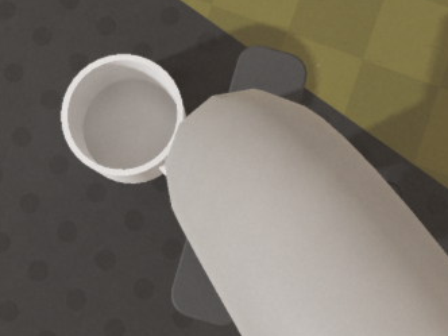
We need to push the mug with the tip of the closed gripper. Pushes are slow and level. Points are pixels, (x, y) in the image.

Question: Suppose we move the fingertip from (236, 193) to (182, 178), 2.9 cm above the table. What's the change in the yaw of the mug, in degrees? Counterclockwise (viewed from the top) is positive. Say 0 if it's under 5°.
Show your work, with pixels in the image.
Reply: In the image, it goes mostly left.
The center of mass is at (135, 129).
The push's line passes below the center of mass.
Pushing left, below the center of mass, turns it clockwise.
Answer: -9
